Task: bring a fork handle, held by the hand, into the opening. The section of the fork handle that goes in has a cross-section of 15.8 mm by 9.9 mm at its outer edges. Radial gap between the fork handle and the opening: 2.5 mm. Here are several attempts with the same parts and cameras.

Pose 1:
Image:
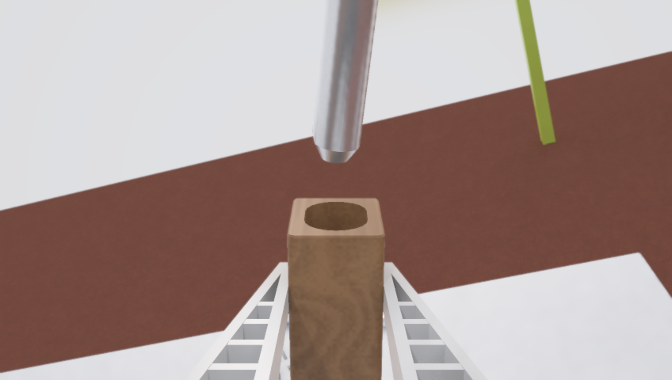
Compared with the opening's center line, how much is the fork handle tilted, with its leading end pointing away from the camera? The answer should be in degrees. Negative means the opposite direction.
9

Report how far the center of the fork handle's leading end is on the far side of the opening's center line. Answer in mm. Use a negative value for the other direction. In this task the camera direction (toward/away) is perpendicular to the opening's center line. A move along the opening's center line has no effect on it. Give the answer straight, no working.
-8

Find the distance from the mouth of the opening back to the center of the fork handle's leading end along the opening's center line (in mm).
17 mm

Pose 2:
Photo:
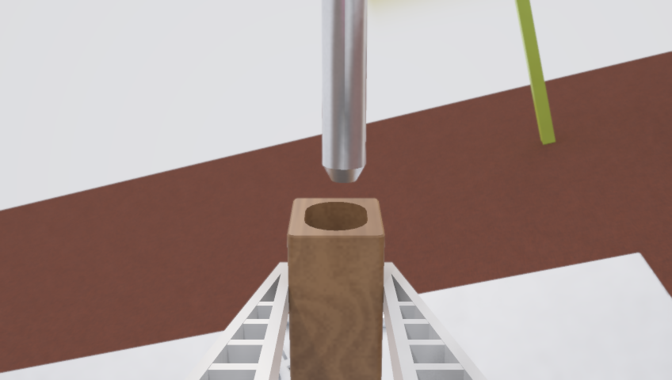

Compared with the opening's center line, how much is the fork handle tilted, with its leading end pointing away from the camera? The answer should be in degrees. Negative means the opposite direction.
0

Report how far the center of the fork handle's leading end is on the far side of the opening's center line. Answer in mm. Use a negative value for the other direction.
0

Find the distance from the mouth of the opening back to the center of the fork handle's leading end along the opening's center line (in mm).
9 mm

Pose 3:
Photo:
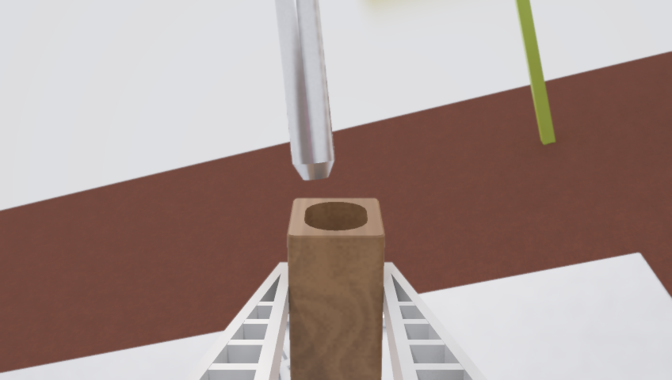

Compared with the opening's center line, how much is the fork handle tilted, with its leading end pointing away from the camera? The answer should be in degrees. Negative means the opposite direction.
-10

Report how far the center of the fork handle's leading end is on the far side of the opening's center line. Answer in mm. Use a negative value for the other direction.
2

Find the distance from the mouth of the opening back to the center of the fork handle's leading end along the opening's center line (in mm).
9 mm

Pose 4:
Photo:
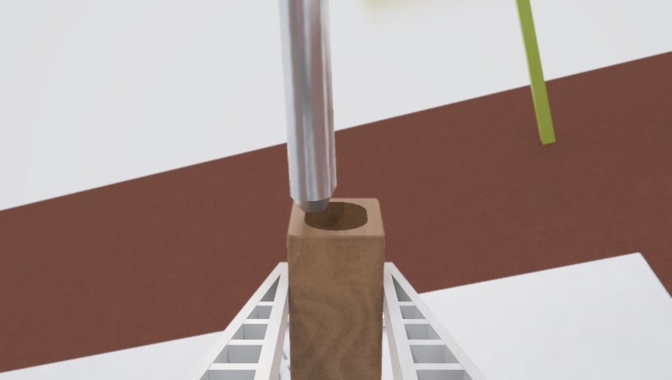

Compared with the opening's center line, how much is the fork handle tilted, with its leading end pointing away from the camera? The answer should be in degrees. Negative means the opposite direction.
2

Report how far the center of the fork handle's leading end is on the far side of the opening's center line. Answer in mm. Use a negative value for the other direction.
2

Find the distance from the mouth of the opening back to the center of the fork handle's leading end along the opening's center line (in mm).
2 mm
